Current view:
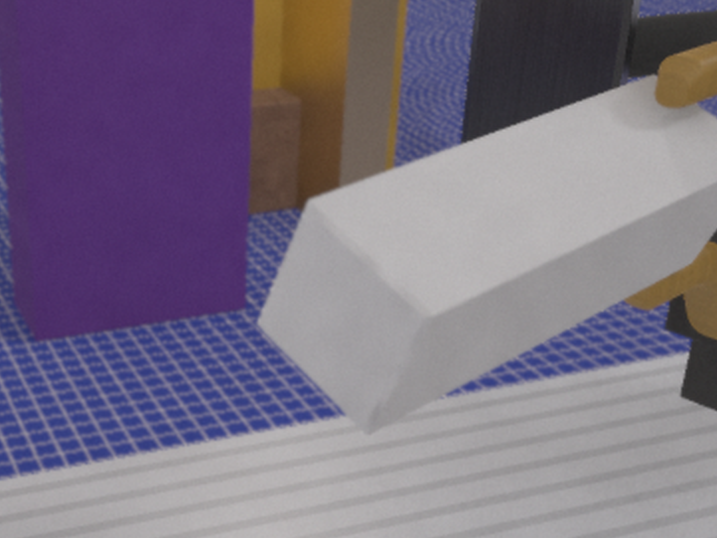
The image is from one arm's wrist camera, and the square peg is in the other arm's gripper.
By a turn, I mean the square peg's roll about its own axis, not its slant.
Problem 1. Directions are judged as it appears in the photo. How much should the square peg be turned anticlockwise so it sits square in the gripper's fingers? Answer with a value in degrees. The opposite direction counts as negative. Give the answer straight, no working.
23
